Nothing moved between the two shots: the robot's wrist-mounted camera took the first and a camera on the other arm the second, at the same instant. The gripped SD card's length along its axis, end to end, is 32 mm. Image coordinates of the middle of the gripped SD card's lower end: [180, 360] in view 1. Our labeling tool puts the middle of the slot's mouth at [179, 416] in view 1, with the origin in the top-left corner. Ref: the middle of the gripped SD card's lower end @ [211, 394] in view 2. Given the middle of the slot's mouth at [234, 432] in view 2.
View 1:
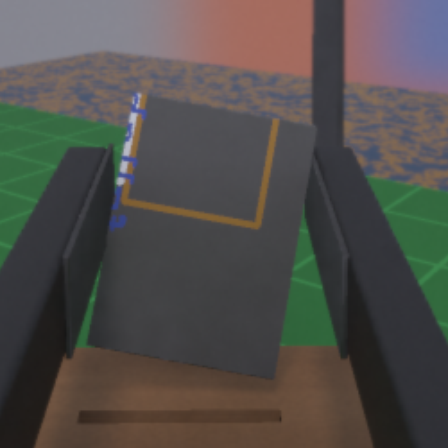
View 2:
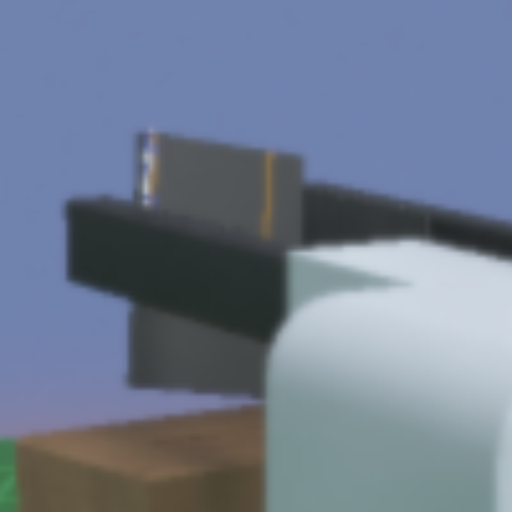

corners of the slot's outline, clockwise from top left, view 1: [79, 410], [279, 409], [281, 422], [76, 423]
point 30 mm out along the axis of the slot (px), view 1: [178, 172]
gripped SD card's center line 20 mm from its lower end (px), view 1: [208, 201]
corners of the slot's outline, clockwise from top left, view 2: [146, 442], [308, 419], [319, 422], [156, 445]
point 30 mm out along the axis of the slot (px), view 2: [226, 193]
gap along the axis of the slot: 4 mm
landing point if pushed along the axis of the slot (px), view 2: [213, 426]
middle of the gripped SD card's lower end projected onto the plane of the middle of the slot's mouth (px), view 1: [180, 392]
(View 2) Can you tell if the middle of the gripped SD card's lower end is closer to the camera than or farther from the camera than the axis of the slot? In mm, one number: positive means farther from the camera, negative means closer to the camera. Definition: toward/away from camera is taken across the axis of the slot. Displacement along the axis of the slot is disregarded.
4
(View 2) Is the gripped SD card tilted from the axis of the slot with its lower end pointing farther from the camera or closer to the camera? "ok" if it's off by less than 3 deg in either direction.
closer
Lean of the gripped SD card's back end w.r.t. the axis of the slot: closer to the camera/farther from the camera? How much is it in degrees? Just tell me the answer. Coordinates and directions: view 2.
13 deg farther
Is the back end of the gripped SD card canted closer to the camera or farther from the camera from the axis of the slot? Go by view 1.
farther
